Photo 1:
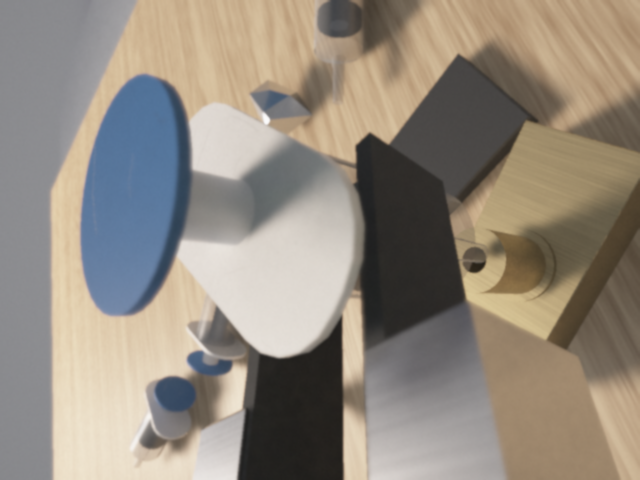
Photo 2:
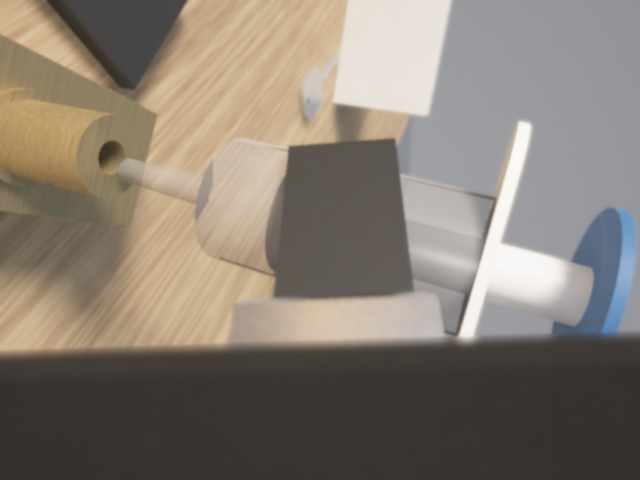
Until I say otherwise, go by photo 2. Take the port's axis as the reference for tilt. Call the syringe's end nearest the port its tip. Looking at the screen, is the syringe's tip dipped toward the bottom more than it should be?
No
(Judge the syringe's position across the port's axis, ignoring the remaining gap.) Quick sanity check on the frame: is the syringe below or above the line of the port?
Below
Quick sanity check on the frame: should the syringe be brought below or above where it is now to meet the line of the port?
Above
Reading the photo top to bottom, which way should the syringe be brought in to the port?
Toward the top
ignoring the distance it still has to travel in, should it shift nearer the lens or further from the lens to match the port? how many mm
nearer the lens, 2 mm
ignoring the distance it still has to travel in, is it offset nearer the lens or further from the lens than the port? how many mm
further from the lens, 2 mm
